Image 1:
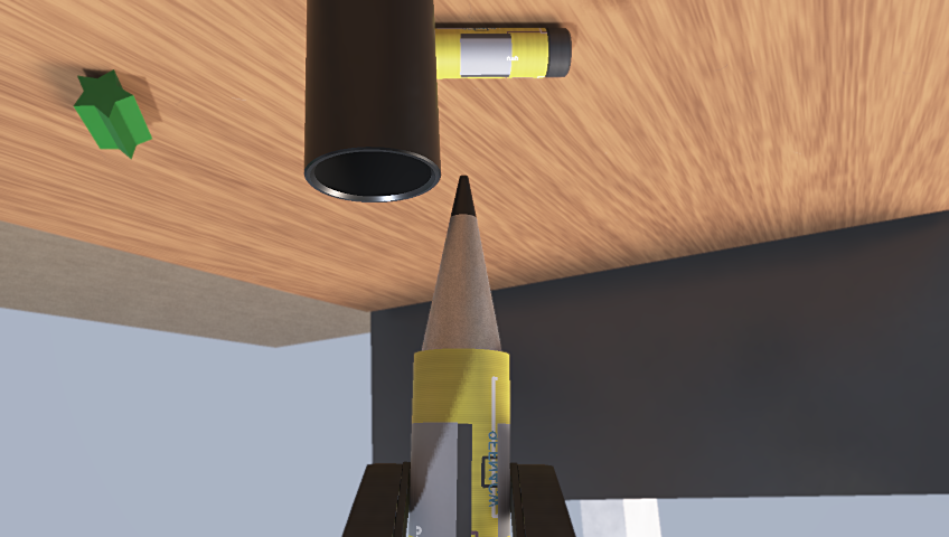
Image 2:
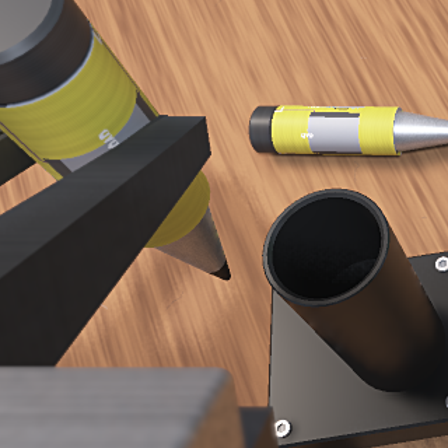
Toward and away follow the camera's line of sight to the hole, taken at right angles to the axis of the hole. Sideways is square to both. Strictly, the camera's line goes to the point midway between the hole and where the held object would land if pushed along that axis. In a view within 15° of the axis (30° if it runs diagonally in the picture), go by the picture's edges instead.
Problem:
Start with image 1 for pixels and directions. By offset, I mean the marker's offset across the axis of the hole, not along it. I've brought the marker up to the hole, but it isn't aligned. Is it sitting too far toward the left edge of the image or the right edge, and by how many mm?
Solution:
The right edge, 20 mm
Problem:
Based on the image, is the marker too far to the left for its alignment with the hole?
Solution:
No
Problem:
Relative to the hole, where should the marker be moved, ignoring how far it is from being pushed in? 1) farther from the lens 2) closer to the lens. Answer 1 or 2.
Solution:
1
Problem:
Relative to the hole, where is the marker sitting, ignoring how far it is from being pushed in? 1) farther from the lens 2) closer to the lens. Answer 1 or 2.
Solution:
2
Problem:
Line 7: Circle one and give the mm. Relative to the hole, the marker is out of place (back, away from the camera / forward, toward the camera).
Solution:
Forward, toward the camera, 10 mm
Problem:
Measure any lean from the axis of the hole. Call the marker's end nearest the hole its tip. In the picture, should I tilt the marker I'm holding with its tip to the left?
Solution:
Yes
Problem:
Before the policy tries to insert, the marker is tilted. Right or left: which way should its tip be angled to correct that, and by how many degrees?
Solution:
Left, 3 degrees
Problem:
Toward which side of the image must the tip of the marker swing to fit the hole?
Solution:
Left
